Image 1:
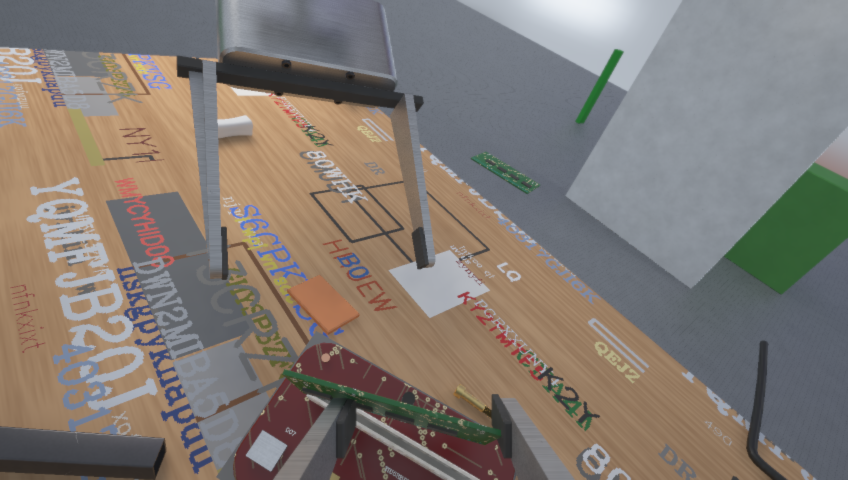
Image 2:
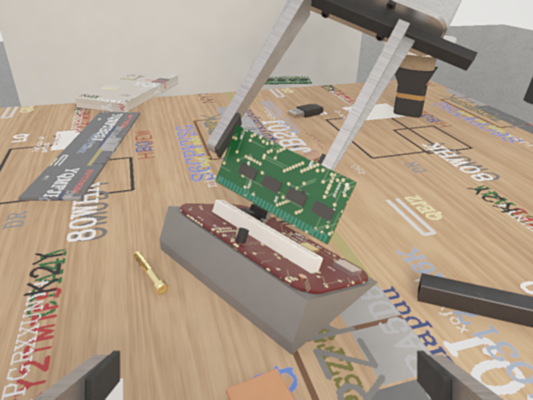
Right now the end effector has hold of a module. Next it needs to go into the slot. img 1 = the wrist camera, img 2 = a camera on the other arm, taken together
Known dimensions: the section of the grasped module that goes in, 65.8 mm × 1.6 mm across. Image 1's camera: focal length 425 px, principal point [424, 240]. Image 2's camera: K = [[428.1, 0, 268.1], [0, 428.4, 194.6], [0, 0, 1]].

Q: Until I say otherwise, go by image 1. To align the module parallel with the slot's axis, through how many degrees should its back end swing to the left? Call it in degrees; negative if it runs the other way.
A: -4.7
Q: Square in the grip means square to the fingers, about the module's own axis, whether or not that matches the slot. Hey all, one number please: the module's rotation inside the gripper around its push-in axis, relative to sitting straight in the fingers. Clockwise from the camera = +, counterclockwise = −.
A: 14.6°
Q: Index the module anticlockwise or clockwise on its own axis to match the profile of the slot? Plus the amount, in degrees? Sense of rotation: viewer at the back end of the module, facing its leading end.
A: 12.8° clockwise
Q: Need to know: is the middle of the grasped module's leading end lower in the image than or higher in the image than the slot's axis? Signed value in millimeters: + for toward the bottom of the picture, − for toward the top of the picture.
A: -5.7
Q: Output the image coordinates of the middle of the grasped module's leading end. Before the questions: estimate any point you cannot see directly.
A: [392, 416]
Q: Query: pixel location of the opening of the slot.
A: [391, 437]
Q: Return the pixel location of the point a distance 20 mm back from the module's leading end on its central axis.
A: [390, 407]
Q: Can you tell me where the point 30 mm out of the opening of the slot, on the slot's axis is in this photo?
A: [397, 427]
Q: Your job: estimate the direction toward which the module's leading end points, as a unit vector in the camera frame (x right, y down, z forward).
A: [-0.04, 0.50, 0.87]
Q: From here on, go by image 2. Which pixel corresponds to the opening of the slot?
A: [264, 226]
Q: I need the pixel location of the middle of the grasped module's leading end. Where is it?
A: [267, 211]
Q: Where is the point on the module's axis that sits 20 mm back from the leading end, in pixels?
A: [284, 172]
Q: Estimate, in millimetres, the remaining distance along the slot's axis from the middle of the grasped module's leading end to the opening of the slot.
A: 9.1 mm
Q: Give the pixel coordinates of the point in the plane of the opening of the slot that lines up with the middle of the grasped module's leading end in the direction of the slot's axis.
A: [262, 228]
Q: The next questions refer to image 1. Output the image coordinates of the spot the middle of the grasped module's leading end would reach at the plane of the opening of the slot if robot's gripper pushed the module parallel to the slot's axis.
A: [391, 419]
